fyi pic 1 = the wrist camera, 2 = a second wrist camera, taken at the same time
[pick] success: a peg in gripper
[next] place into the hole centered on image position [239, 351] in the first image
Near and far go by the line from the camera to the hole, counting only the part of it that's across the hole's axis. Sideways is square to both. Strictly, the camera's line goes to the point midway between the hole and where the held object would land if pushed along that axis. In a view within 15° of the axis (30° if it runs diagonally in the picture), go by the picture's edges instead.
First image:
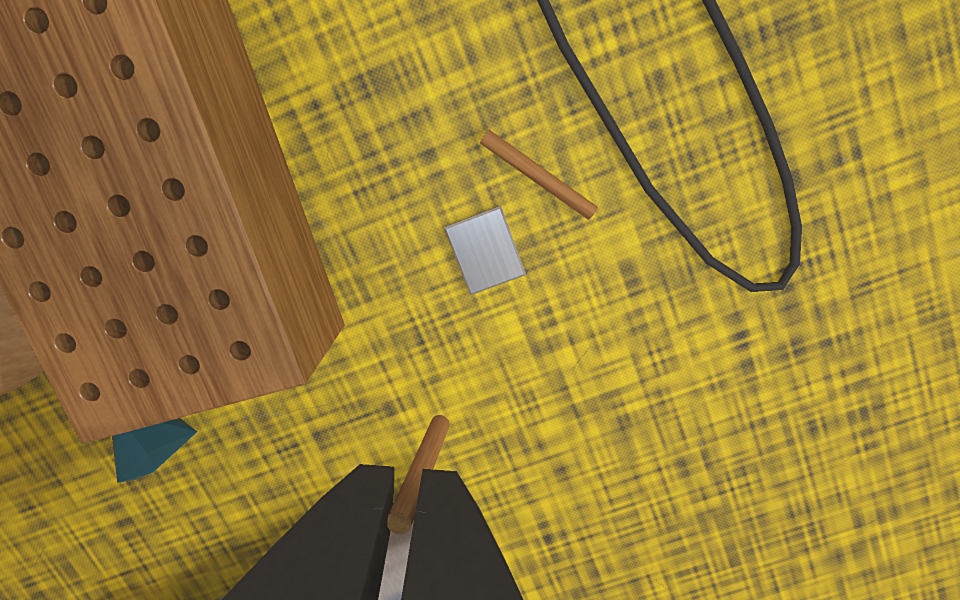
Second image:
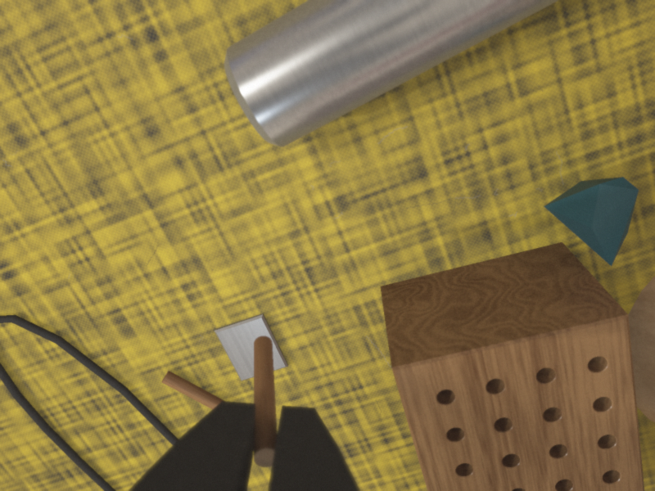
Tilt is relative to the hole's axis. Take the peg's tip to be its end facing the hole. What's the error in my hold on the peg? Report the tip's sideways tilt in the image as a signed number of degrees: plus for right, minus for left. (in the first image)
7°

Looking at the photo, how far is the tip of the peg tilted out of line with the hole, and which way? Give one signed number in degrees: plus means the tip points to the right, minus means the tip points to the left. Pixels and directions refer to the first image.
7°

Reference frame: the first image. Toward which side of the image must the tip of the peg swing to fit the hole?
Left

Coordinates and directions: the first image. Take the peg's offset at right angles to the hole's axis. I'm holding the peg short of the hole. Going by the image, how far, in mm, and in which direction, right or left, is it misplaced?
44 mm, right

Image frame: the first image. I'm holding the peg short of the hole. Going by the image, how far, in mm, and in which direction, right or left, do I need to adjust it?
44 mm, left

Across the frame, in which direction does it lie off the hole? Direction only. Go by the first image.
right
